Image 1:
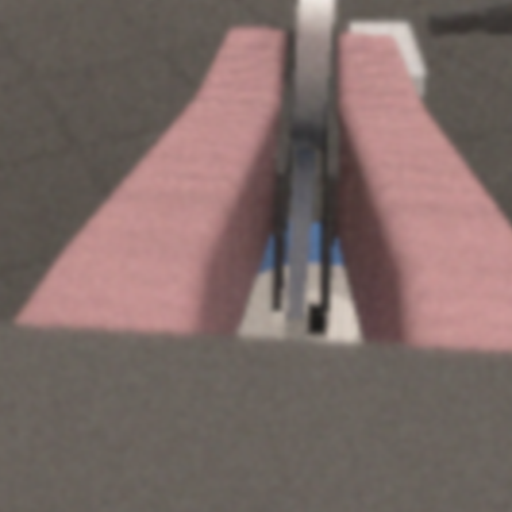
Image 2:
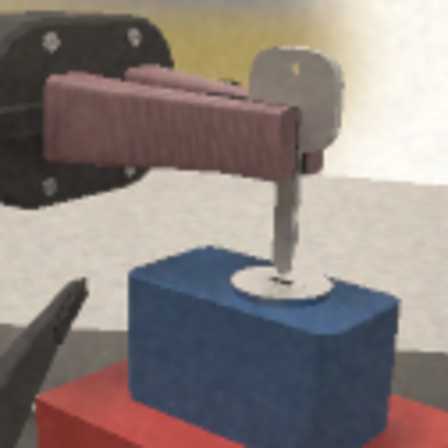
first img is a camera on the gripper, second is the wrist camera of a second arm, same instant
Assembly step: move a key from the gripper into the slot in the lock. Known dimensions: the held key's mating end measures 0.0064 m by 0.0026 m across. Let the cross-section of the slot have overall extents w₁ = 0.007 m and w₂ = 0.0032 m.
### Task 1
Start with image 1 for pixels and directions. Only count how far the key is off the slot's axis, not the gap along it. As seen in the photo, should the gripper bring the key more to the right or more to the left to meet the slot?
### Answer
It should bring it more to the right.
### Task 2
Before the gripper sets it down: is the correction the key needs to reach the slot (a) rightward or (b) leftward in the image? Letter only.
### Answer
a
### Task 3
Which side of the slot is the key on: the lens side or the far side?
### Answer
the lens side
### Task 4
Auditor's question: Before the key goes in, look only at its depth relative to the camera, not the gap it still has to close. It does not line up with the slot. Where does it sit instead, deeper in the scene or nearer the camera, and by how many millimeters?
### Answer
Nearer the camera, 1.6 mm
